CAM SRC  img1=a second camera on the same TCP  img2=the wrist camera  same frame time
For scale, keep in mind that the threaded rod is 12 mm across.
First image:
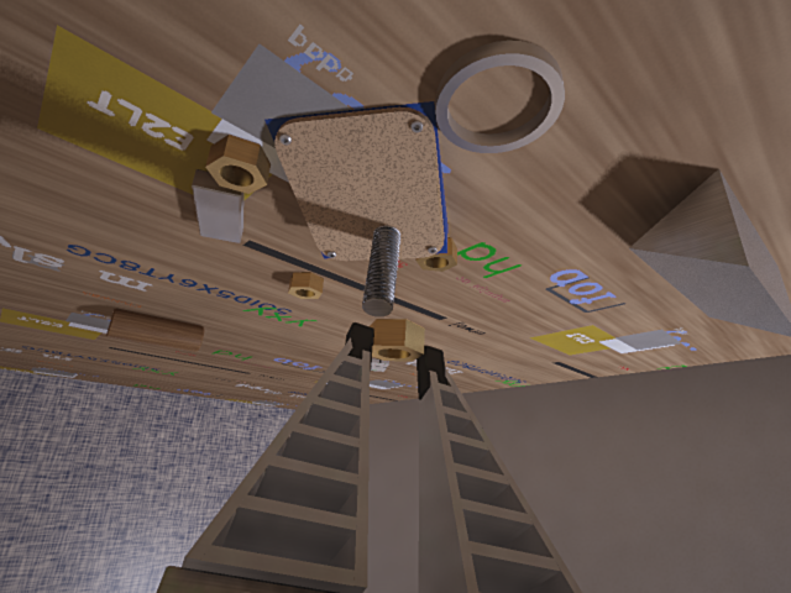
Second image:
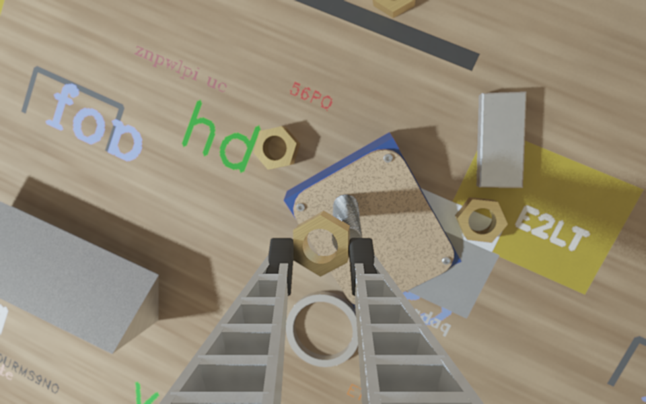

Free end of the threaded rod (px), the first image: (377, 308)
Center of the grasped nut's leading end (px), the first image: (395, 327)
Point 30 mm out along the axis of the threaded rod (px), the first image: (367, 382)
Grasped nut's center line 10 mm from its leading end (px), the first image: (393, 353)
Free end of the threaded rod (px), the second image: (347, 241)
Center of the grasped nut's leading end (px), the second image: (323, 239)
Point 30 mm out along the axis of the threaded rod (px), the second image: (349, 280)
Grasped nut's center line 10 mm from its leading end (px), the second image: (320, 246)
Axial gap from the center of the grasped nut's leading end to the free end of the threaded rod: 4.2 mm
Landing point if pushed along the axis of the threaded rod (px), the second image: (324, 235)
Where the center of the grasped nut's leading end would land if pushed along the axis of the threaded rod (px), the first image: (396, 318)
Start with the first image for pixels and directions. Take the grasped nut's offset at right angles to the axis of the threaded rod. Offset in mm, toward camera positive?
-4.9 mm
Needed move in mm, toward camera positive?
4.9 mm
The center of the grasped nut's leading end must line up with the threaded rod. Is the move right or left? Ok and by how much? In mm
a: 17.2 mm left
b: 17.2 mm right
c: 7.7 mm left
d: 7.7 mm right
c
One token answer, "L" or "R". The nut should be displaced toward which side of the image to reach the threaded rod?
L
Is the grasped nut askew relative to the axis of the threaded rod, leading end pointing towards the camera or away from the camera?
Towards
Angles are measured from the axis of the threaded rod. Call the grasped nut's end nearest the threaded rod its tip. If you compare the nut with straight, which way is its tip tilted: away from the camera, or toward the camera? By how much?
Toward the camera, 12.4 degrees
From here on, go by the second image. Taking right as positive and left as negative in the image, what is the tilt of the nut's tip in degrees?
5.5°
